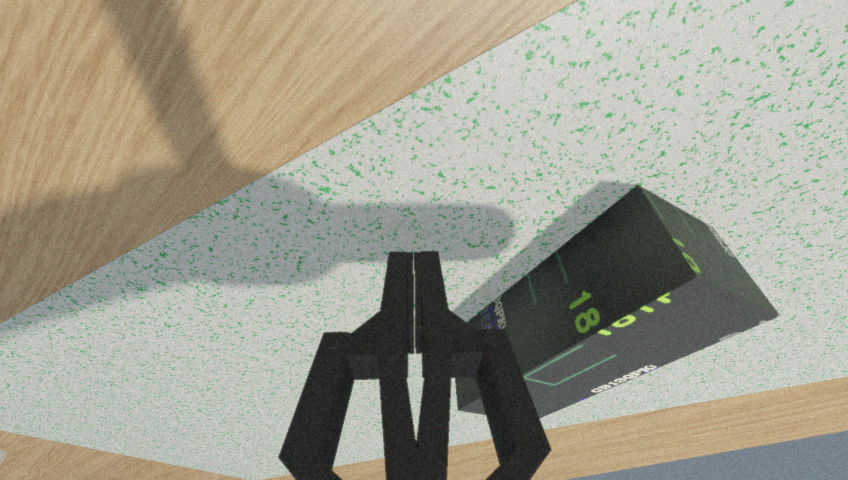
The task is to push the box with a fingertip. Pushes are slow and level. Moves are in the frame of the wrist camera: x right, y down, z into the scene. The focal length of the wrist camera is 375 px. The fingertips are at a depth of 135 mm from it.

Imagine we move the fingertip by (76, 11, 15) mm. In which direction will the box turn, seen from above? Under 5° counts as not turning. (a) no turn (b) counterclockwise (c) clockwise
c
